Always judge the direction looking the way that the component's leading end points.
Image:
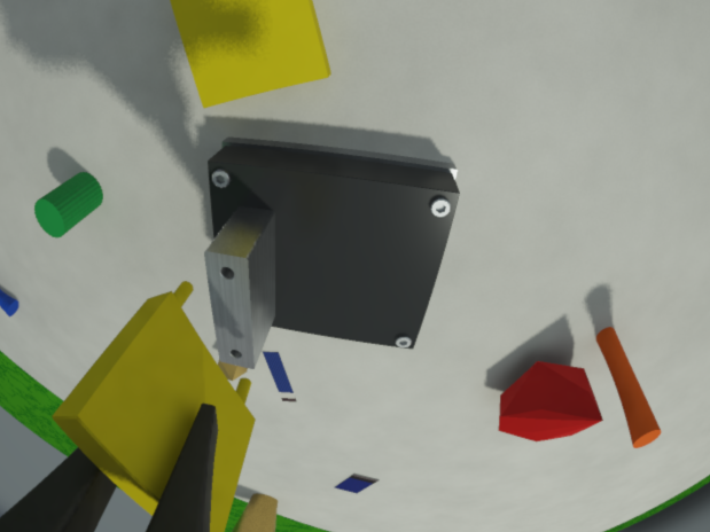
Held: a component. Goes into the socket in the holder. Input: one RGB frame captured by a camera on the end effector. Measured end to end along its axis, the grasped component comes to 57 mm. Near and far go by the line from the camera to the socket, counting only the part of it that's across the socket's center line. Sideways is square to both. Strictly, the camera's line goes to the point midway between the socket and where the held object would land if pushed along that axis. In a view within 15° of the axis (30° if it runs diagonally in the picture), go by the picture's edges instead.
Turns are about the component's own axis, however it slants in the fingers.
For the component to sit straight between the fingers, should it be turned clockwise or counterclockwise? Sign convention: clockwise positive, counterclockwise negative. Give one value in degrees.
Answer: 27

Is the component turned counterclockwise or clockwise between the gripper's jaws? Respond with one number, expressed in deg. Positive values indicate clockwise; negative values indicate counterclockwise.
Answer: -27
